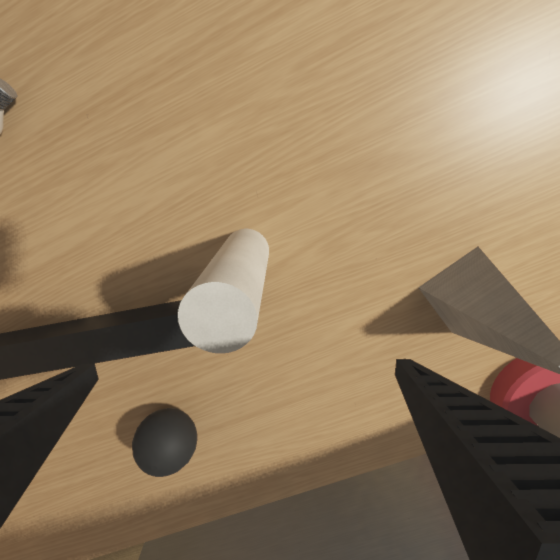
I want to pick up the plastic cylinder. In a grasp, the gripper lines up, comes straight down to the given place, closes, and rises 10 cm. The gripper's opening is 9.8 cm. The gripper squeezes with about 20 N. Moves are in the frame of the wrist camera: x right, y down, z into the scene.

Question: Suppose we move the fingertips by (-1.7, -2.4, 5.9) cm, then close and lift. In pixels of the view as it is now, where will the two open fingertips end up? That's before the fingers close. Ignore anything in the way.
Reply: (128, 292) and (321, 288)

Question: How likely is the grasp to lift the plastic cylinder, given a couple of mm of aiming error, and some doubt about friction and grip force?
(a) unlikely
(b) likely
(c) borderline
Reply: b

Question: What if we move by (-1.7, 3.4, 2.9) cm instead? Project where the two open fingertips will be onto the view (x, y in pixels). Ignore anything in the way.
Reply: (95, 432) and (329, 429)

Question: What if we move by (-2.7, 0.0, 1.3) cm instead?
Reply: (42, 361) and (308, 357)

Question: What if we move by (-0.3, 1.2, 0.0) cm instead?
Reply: (88, 406) and (386, 402)

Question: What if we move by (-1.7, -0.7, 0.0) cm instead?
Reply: (46, 351) and (344, 346)

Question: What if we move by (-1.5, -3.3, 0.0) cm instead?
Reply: (50, 272) and (348, 265)

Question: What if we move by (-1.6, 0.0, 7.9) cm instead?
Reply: (145, 332) and (318, 329)

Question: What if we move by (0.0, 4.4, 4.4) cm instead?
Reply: (149, 439) and (361, 436)
